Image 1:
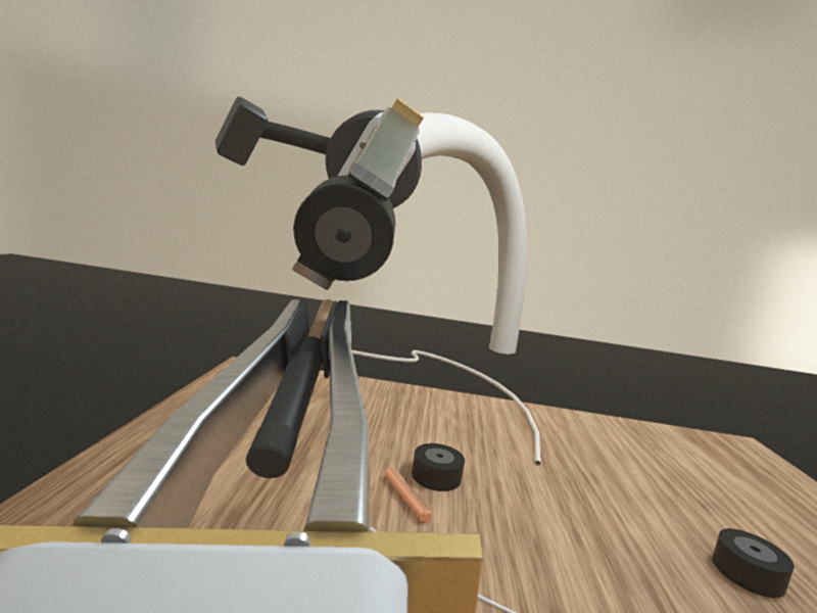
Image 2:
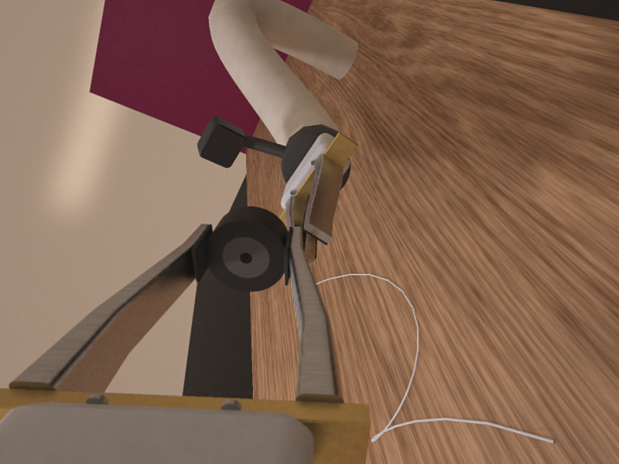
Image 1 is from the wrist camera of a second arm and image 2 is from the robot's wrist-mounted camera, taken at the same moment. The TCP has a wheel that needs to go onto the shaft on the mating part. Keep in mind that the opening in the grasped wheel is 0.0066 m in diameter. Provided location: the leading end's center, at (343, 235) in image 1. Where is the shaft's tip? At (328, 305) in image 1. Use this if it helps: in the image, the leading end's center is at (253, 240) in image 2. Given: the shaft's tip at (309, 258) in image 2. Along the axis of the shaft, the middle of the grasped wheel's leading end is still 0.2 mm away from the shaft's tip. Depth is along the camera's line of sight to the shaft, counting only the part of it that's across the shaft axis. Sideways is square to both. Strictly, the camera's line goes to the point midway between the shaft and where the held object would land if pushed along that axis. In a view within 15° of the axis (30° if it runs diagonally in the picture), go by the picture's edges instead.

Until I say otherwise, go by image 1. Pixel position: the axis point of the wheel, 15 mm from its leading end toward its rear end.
(348, 225)
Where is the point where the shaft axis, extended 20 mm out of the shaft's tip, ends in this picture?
(335, 287)
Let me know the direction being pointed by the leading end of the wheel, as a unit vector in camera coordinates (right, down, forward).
[-0.01, 0.44, -0.90]
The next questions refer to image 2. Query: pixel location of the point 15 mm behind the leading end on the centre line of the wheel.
(247, 253)
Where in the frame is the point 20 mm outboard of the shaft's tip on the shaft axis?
(307, 277)
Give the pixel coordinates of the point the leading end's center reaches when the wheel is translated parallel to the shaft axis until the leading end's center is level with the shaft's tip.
(253, 240)
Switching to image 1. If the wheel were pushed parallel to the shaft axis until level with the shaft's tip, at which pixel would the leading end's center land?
(343, 235)
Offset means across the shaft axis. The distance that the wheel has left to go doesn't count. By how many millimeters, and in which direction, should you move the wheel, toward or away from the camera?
33.4 mm away from the camera
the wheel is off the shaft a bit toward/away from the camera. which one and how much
toward, 33.4 mm
